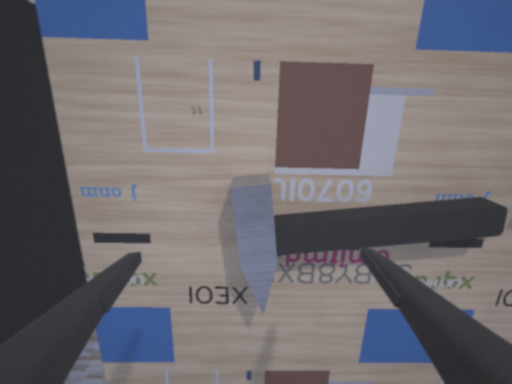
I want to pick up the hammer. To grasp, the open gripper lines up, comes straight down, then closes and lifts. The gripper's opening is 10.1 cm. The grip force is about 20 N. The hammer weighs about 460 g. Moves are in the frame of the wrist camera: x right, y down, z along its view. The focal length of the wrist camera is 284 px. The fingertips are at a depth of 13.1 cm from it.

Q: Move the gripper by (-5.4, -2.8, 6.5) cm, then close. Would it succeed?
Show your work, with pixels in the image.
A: Open fingertips: (101, 193) and (248, 191)
Their height above the table: 1.1 cm
Way in: a finger hits the hammer at (249, 202).
Answer: No
